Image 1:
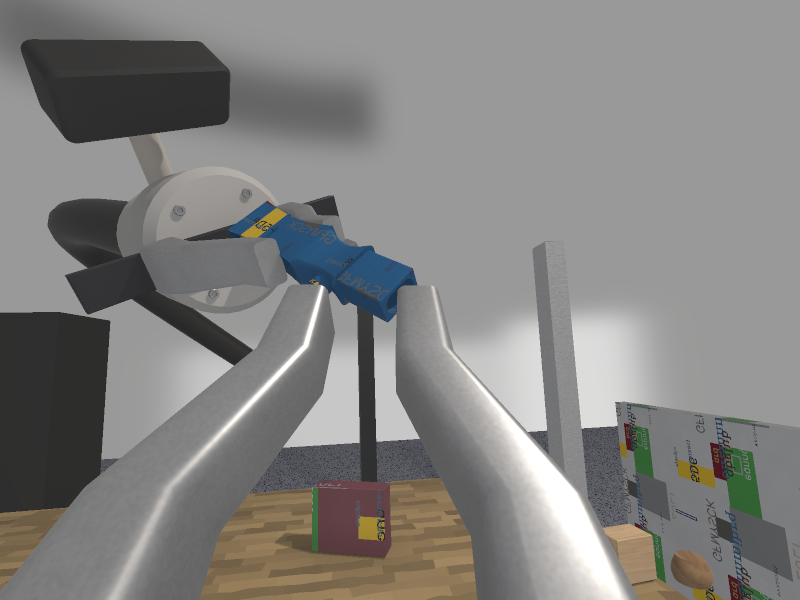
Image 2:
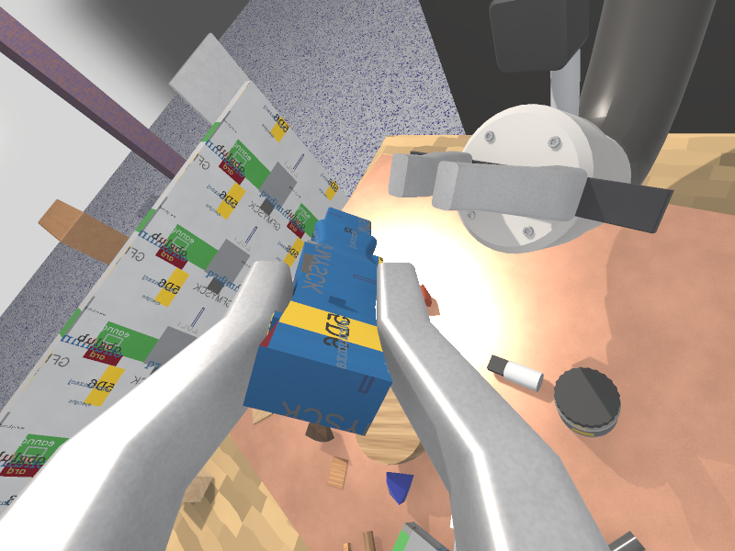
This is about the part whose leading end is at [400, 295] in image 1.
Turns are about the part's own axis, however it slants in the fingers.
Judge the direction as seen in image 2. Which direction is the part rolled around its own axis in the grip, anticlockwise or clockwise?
clockwise
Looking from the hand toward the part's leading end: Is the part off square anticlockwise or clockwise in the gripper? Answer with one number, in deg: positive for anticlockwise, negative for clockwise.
-19.5
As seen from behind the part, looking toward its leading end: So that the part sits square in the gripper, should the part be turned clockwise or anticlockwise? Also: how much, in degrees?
anticlockwise, 19.5°
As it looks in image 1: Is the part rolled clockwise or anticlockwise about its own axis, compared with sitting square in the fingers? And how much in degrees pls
anticlockwise, 19.5°
